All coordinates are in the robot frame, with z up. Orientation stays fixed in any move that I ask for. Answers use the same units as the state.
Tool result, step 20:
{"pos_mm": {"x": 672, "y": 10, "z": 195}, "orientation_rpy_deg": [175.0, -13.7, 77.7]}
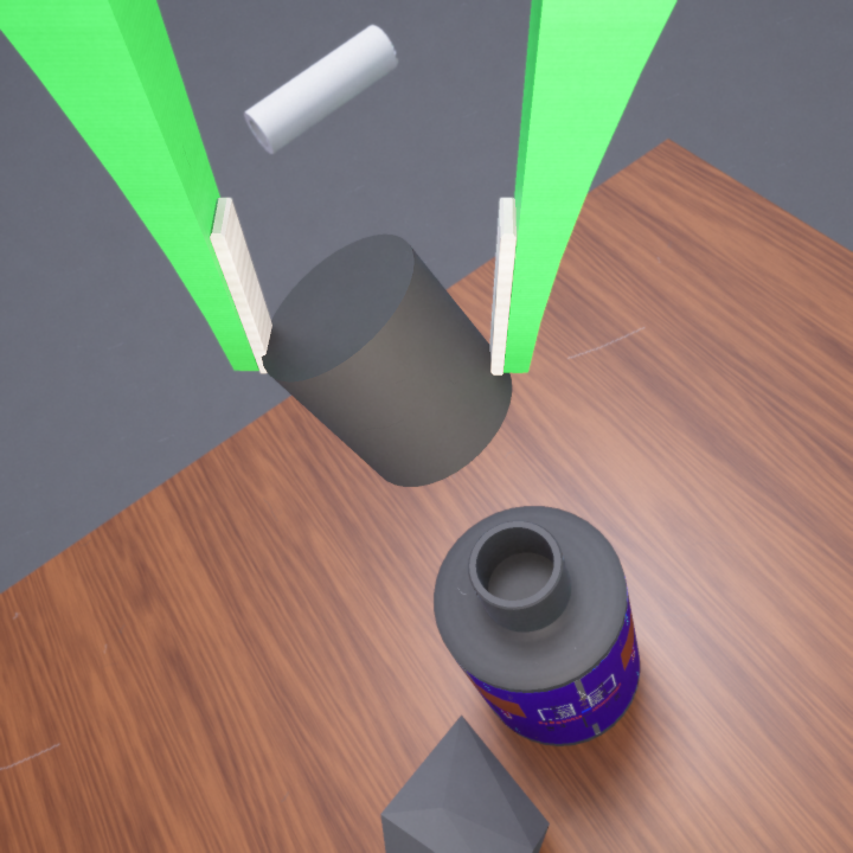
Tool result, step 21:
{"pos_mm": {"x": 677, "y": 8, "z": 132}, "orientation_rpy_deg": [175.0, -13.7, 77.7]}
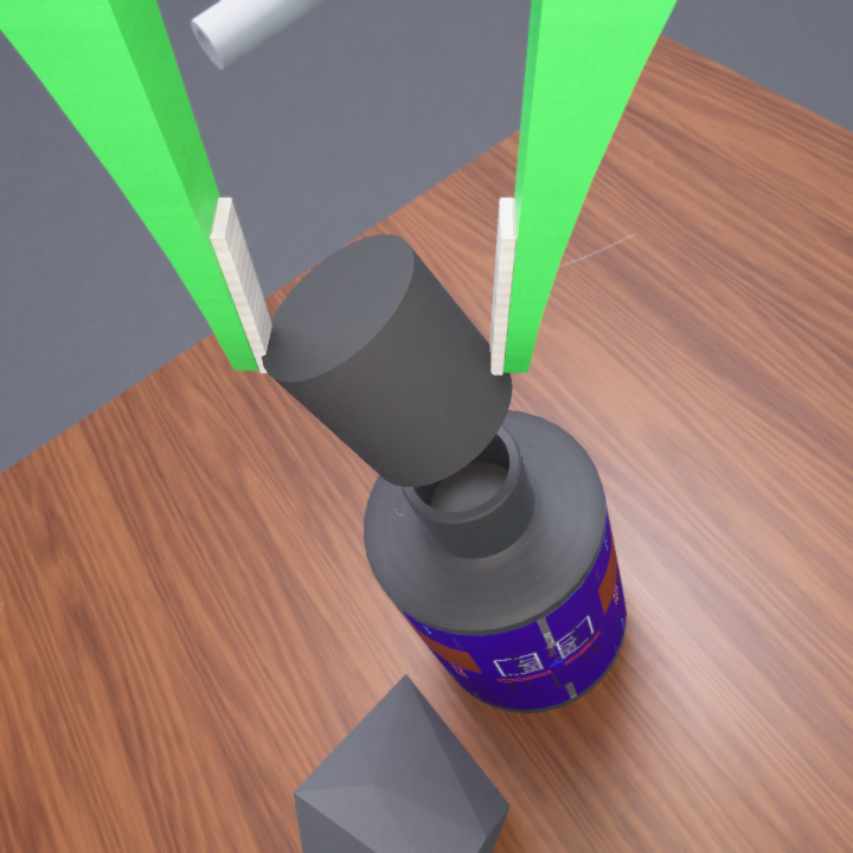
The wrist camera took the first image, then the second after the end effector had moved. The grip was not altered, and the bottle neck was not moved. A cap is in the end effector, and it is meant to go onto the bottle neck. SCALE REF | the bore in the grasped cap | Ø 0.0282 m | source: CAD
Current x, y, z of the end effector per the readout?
{"x": 677, "y": 8, "z": 132}

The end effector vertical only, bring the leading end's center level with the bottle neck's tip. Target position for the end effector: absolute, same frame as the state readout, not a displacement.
{"x": 677, "y": 8, "z": 106}

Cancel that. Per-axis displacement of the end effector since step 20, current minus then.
{"x": 5, "y": -2, "z": -63}

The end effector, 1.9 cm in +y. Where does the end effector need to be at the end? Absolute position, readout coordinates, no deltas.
{"x": 677, "y": 27, "z": 132}
